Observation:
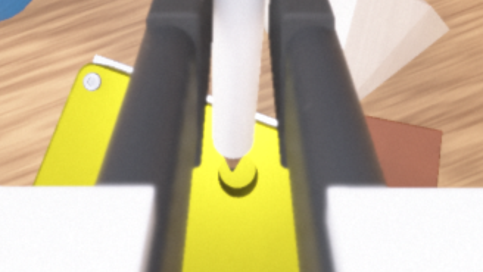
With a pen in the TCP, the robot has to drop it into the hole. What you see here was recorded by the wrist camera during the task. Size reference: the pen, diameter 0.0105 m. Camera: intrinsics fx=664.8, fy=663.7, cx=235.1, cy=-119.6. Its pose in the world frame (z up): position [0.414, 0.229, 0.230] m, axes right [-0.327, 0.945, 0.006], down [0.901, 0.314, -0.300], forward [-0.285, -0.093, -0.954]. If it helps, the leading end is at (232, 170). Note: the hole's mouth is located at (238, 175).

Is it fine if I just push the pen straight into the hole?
No. Swing the pen's tail end 30° down in the image, pivoting on its leading end. Move the pen 1.7 mm right and 2.0 mm down in the image. Then guide it straight in.

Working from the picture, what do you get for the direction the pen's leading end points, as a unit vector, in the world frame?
[0.47, 0.15, -0.87]

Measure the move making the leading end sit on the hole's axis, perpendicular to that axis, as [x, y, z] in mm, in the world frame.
[1.3, 2.2, 0.0]

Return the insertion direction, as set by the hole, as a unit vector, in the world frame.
[0.00, 0.00, -1.00]

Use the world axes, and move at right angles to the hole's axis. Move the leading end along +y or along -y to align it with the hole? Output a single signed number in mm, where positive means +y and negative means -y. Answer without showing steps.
2.2
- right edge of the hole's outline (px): (258, 175)
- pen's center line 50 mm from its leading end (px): (236, 73)
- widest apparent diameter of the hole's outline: 44 px
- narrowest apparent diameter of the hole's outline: 40 px
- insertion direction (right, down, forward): [-0.01, 0.30, 0.95]
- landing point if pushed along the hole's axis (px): (232, 168)
